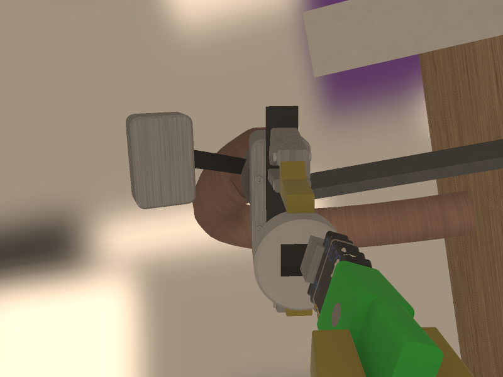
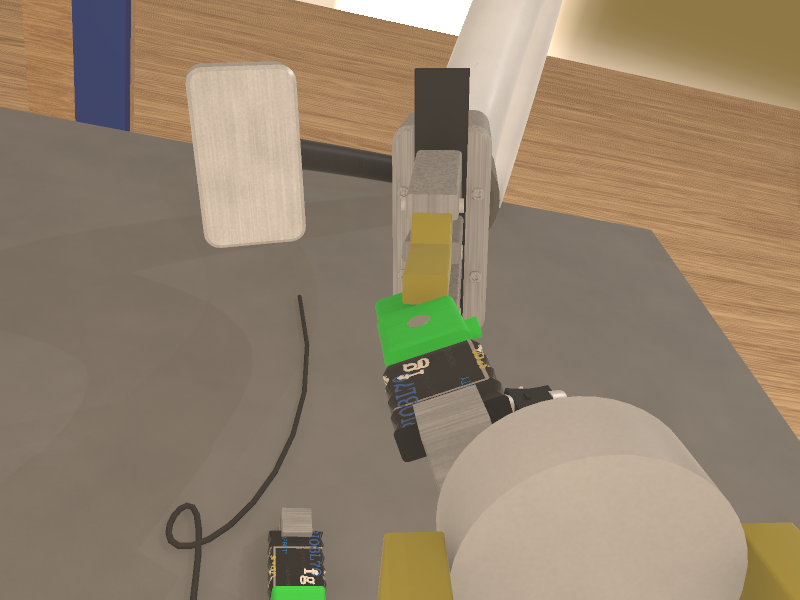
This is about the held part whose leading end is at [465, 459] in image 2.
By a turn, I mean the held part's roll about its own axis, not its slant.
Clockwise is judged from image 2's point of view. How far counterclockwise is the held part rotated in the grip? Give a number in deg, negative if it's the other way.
17
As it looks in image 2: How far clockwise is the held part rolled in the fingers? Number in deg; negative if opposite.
-17
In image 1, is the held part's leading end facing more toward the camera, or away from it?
Away
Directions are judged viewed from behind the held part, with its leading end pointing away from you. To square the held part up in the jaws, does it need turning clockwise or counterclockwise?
Counterclockwise
